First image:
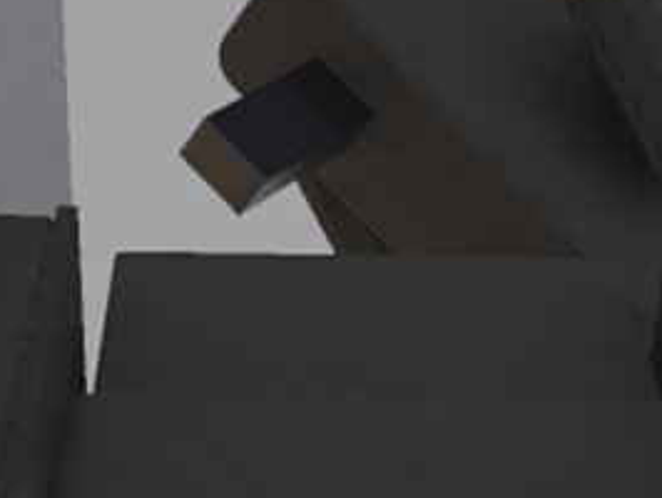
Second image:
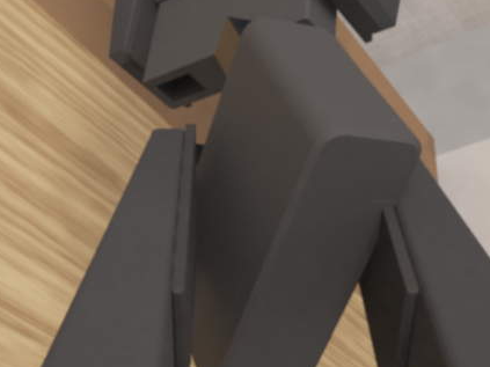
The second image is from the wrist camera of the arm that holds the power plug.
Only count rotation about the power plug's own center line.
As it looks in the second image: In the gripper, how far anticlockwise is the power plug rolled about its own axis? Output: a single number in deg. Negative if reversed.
-17
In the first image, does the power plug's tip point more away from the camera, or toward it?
toward
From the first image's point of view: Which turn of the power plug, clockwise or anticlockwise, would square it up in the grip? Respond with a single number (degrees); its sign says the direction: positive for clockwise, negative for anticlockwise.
+17
